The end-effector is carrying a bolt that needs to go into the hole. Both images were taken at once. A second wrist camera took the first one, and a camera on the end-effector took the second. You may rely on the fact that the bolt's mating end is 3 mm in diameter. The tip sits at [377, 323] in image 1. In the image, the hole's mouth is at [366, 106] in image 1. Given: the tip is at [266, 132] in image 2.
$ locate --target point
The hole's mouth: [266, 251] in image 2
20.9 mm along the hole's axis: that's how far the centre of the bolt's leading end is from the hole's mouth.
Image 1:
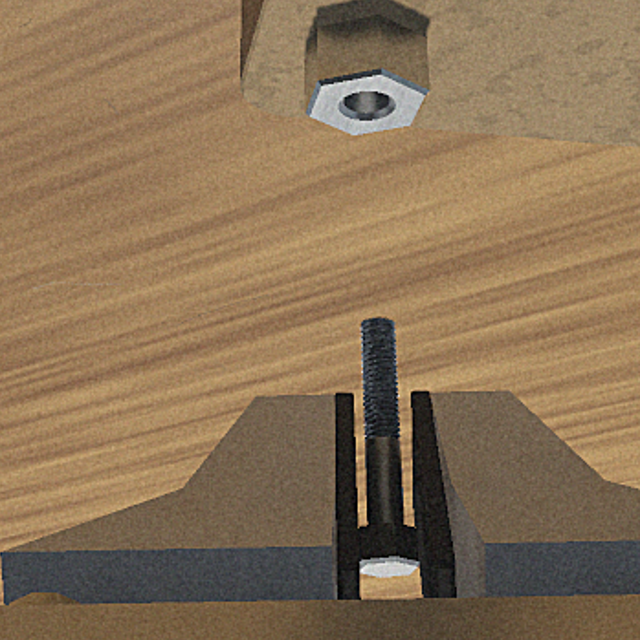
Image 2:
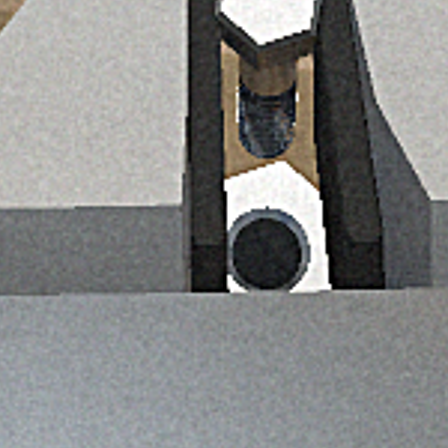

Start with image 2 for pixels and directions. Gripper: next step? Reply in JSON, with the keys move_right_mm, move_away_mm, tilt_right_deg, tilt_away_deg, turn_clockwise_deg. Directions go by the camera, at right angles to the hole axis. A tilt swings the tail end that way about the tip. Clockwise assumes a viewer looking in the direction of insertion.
{"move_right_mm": 0.2, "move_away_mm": -0.5, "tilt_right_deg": 0, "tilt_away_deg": 0, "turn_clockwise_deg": 0}
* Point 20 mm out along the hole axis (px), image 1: [374, 310]
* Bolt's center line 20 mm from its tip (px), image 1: [387, 566]
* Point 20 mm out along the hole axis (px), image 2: [270, 146]
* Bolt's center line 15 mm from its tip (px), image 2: [268, 34]
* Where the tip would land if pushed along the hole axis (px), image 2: [263, 243]
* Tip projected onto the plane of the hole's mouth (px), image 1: [369, 108]
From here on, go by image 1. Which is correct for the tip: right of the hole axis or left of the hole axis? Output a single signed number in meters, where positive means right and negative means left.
0.000
